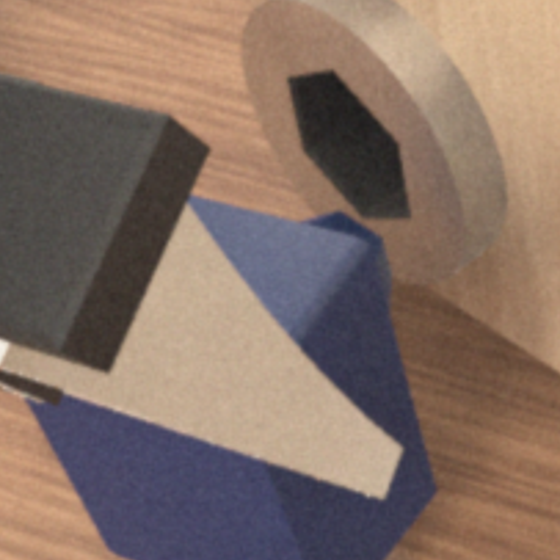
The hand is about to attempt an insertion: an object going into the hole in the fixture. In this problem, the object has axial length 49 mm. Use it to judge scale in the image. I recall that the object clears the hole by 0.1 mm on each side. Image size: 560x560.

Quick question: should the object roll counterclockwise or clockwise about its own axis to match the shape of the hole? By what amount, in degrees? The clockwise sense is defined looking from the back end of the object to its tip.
1° clockwise
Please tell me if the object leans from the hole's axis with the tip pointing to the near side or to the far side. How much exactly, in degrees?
11° to the far side
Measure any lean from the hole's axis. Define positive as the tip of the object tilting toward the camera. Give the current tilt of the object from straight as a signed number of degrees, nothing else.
-11
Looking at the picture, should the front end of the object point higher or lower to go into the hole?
lower
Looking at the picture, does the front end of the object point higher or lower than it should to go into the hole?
higher
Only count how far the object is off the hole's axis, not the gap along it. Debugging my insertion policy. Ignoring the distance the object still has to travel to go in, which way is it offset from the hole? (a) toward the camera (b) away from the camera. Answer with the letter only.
a
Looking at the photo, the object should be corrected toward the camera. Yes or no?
No
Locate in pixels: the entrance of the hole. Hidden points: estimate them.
(348, 147)
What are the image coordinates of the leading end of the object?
(349, 245)
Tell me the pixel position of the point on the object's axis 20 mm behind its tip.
(282, 336)
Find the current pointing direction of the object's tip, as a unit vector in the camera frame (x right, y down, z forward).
[0.38, -0.62, 0.68]
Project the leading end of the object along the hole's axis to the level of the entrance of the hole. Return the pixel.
(401, 208)
